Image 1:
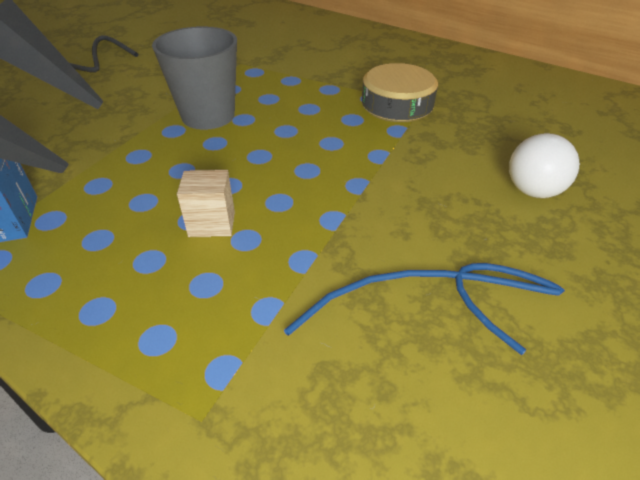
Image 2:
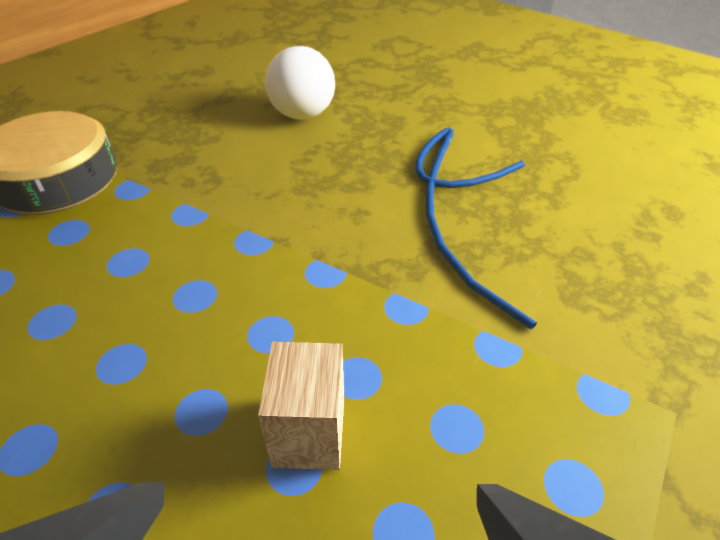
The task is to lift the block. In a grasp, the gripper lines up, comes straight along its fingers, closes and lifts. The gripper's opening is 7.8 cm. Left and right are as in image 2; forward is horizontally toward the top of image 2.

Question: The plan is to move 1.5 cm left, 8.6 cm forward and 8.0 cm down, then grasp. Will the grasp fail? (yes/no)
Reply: no

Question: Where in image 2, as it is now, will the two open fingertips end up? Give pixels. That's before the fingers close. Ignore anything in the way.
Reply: [223, 379] and [390, 380]

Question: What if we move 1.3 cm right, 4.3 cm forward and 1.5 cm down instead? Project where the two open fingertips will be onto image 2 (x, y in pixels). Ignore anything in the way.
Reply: [250, 380] and [490, 382]

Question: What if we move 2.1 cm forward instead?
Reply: [183, 416] and [464, 418]
